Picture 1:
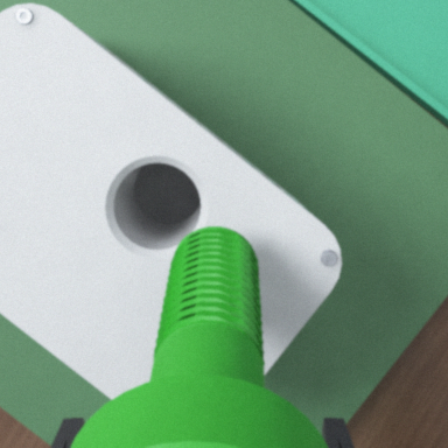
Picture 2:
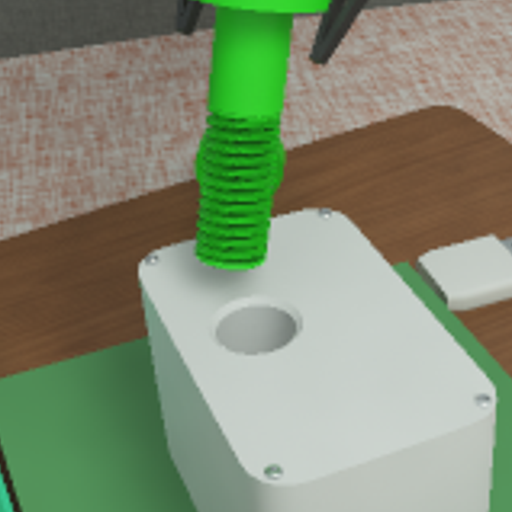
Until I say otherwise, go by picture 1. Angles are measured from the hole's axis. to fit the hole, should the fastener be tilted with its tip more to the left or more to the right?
left

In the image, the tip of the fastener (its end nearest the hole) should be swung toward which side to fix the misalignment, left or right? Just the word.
left

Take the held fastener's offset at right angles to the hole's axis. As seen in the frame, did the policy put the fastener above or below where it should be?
Below

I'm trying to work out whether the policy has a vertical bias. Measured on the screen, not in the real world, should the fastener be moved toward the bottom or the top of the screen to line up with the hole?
Top

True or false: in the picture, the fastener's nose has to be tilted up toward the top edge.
False

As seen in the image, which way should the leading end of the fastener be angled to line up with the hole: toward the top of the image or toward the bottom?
bottom

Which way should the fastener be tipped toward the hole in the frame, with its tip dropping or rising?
dropping

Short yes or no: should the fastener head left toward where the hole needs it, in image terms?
Yes
